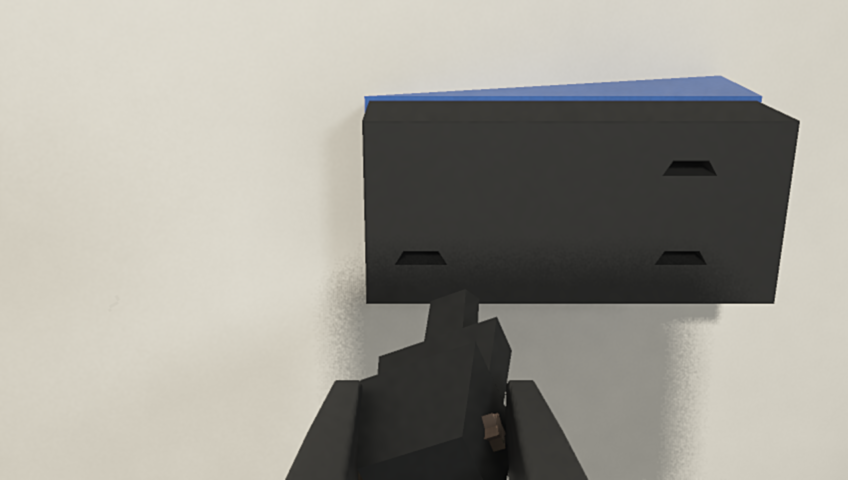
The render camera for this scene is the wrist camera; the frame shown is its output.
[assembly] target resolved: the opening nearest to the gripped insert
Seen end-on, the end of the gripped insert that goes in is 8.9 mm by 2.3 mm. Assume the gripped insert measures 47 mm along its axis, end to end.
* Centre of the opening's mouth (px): (420, 257)
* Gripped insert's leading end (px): (450, 300)
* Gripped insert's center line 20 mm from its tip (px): (443, 365)
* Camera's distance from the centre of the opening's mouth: 16.0 cm
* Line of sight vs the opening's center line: 20.0 degrees
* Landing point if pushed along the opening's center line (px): (447, 255)
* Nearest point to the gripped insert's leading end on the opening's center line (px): (420, 303)
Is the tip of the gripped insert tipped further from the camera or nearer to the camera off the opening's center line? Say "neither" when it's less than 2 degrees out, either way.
Nearer
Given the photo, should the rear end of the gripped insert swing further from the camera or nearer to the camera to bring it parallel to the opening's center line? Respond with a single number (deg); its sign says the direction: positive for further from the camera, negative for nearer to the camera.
-3.9
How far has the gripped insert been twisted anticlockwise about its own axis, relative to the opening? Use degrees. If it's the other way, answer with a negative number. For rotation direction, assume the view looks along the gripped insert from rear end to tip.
23.1
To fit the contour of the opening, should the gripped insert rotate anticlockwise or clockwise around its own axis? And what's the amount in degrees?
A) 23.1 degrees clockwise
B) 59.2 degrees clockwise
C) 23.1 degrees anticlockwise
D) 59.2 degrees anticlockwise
A
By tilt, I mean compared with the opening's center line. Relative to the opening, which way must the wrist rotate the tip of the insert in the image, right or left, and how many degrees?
Left, 4.8 degrees
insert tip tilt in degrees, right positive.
4.8
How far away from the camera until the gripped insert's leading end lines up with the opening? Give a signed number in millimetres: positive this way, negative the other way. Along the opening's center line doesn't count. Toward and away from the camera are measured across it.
0
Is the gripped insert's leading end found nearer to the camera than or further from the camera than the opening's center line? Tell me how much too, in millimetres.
0 mm
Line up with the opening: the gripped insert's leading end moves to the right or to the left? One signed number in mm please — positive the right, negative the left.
-5
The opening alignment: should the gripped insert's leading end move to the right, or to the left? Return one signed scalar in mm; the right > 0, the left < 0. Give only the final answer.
-5
